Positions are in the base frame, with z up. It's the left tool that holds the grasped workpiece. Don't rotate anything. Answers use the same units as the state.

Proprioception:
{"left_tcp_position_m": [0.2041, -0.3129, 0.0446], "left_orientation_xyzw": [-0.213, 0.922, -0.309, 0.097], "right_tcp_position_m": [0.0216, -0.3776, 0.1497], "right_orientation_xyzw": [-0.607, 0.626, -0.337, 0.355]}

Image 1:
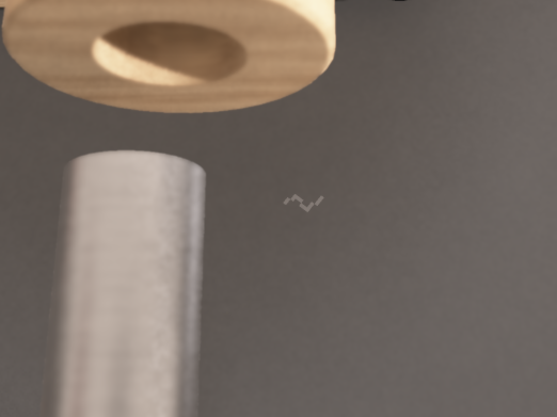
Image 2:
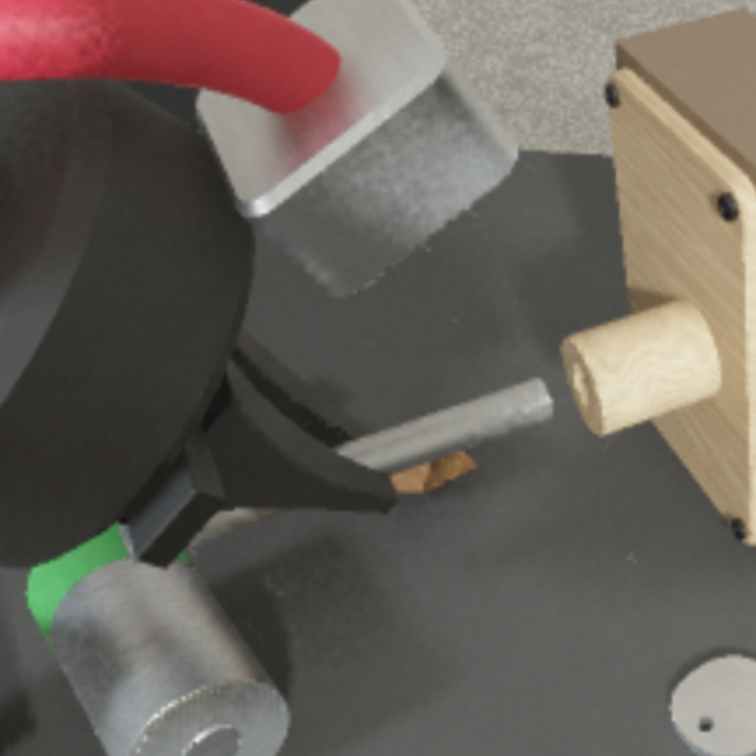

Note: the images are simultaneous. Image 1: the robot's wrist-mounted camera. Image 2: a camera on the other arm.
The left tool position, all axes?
[0.2041, -0.3129, 0.0446]
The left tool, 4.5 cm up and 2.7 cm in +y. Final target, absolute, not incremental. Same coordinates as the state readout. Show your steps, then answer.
Now at [0.2041, -0.3129, 0.0446]
Move by [0.0000, 0.0270, 0.0450]
x: 0.2041 + 0.0000 = 0.2041
y: -0.3129 + 0.0270 = -0.2859
z: 0.0446 + 0.0450 = 0.0896
So: [0.2041, -0.2859, 0.0896]
